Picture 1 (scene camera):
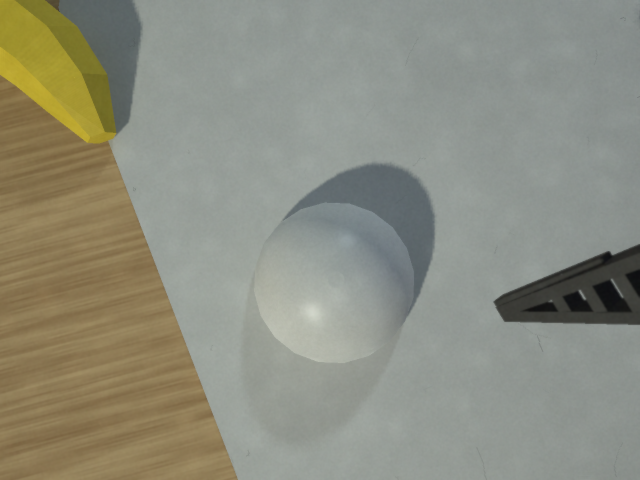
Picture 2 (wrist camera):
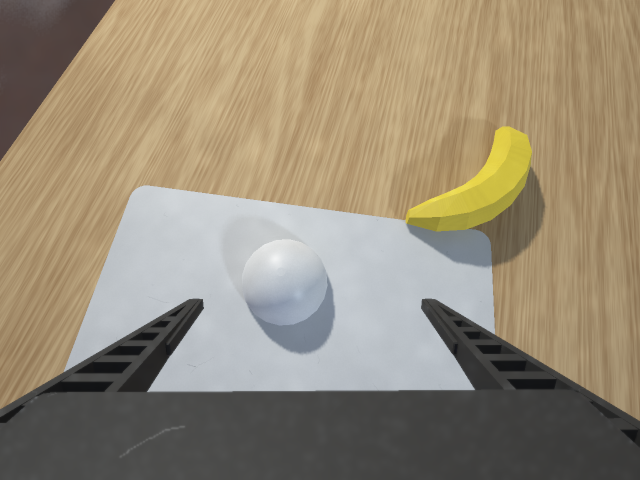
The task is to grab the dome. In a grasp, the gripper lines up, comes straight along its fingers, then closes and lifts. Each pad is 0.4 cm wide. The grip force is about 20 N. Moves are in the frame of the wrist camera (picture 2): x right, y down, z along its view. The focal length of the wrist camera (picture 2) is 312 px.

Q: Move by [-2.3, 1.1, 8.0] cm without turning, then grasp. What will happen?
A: It slips out of the fingers as they lift.

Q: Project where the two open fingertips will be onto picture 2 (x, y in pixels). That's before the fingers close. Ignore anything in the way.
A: [214, 296] and [349, 296]

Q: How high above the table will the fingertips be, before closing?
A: 1.7 cm

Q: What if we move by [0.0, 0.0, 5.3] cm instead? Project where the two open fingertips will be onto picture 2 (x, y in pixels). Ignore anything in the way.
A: [237, 284] and [391, 285]

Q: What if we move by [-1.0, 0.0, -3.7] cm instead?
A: [123, 329] and [429, 328]

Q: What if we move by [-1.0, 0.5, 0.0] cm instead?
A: [180, 314] and [398, 314]

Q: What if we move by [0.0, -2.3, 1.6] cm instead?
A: [216, 247] and [410, 248]

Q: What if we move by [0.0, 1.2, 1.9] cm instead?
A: [218, 320] and [408, 320]

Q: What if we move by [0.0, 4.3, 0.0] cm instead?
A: [203, 408] and [421, 407]

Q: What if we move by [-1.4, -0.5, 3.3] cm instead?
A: [200, 280] and [373, 280]

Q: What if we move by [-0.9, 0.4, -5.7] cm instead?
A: [73, 371] and [462, 370]
